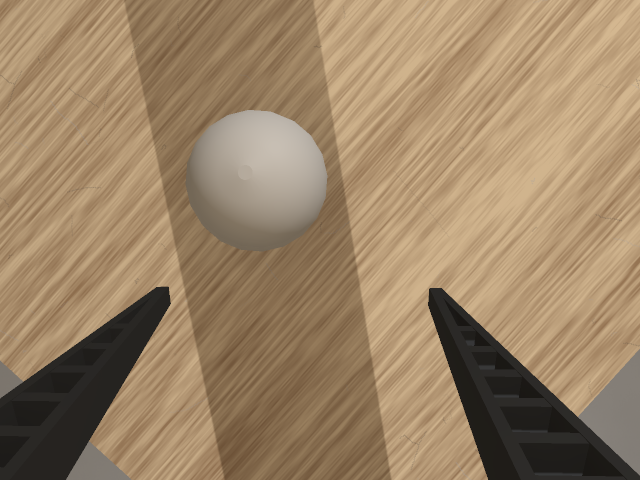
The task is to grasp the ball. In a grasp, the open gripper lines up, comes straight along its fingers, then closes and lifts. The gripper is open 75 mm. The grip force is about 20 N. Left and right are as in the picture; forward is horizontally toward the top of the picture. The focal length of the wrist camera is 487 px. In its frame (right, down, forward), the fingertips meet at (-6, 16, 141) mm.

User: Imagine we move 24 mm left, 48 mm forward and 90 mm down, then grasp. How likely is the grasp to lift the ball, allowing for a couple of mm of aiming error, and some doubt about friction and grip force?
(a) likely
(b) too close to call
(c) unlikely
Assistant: a
